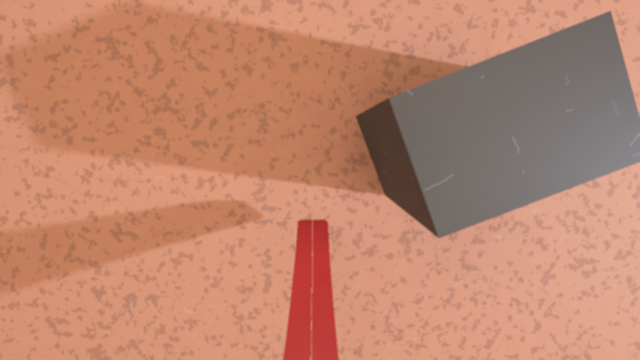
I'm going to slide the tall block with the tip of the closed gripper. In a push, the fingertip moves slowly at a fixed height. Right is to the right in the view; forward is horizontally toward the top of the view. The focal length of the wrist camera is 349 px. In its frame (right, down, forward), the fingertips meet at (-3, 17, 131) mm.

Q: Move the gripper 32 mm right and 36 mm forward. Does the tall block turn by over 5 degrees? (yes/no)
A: yes
